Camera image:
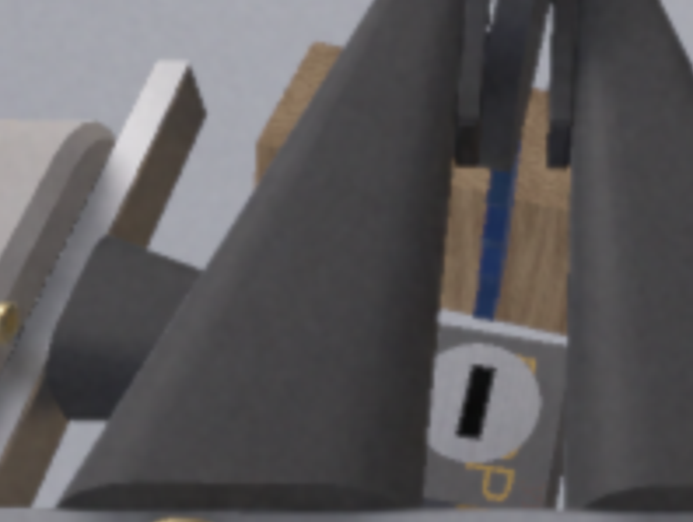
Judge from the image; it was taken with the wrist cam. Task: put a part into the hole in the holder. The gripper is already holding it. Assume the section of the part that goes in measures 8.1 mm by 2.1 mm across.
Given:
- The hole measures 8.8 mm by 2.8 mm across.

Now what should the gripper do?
It's lined up and straight, so guide it straight in.
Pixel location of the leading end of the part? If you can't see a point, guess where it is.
(487, 307)
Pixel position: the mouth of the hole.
(476, 401)
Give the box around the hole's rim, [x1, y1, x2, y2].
[454, 363, 496, 441]
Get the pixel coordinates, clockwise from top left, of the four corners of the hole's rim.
(471, 363), (496, 367), (480, 441), (454, 436)
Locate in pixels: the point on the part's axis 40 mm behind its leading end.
(520, 37)
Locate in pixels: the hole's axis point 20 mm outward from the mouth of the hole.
(490, 289)
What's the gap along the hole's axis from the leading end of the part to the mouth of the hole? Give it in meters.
0.017 m
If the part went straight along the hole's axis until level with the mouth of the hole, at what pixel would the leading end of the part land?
(475, 399)
